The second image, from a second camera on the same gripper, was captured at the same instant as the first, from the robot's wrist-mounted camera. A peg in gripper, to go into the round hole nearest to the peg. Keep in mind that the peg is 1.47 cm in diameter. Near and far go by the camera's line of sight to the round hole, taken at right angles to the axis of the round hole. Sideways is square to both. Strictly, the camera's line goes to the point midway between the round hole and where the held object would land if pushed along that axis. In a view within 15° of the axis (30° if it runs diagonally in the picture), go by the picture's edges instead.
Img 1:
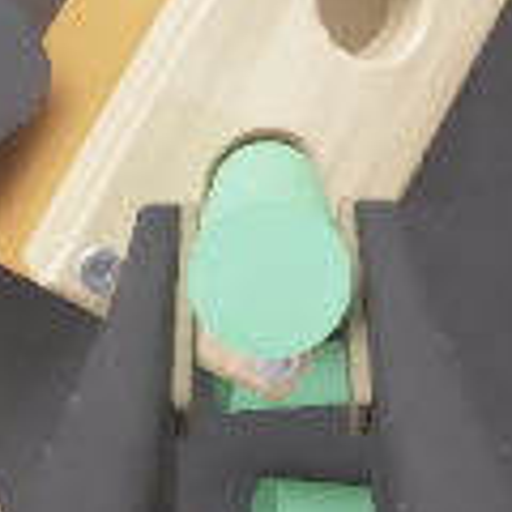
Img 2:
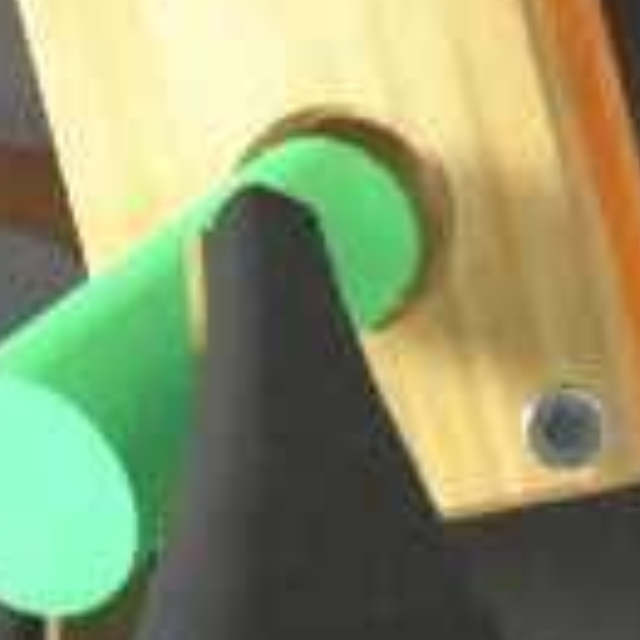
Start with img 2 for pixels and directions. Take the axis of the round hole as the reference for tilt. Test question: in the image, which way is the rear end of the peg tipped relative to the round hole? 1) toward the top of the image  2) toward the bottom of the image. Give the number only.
2

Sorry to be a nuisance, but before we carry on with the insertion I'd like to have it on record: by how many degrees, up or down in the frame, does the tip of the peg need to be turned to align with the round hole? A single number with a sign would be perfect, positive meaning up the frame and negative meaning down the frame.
-15°

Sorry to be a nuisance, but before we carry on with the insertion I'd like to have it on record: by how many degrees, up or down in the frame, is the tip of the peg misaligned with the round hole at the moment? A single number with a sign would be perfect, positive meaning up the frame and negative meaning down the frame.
+15°

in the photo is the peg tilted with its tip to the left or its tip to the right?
right

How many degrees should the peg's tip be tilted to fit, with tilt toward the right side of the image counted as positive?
-13°

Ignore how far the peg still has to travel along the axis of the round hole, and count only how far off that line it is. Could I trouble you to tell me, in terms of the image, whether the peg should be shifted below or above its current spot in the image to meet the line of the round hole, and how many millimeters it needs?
Above, 1 mm
